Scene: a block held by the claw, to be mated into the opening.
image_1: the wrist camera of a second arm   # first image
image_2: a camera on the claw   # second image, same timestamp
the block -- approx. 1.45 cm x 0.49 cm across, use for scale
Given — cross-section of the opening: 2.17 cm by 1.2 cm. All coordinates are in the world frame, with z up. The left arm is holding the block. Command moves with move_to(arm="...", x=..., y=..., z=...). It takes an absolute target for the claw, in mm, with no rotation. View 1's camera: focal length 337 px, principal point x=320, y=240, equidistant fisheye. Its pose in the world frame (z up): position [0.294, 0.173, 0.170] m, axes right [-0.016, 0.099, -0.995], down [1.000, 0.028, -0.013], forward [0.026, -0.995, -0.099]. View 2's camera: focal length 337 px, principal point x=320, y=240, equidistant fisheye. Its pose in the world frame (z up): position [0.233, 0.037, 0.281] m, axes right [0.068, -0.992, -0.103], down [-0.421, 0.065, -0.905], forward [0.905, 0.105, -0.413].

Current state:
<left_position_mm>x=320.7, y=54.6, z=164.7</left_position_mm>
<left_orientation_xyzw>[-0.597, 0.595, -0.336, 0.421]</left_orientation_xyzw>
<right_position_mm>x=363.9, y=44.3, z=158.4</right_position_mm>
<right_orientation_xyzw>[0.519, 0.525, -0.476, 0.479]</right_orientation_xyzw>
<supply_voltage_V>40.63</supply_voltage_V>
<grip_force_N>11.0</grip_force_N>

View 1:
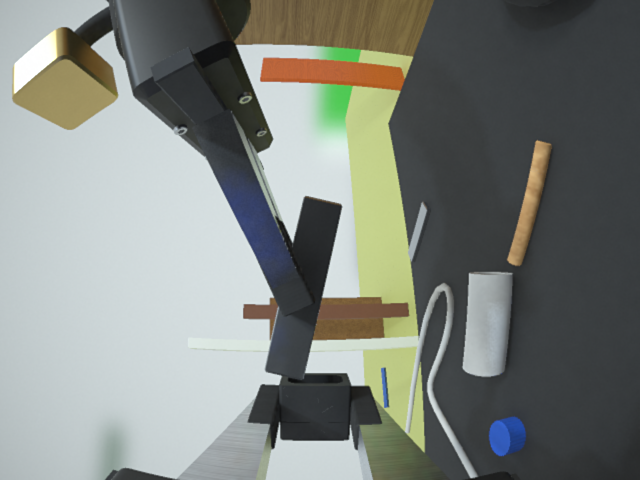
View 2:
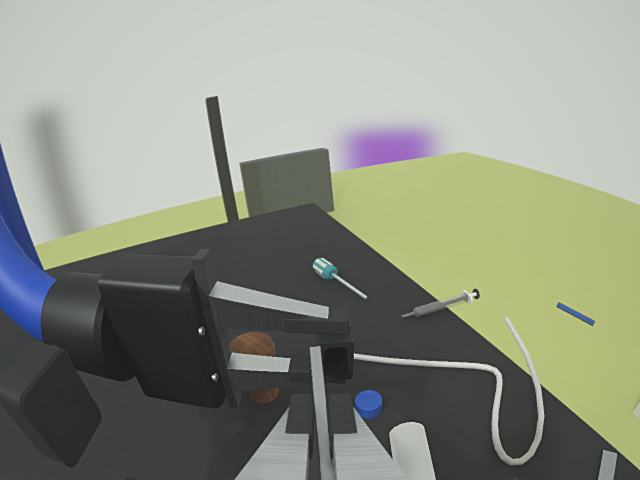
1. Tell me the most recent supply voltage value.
40.63 V
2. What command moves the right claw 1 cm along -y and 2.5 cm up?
move_to(arm="right", x=363.9, y=34.3, z=183.4)
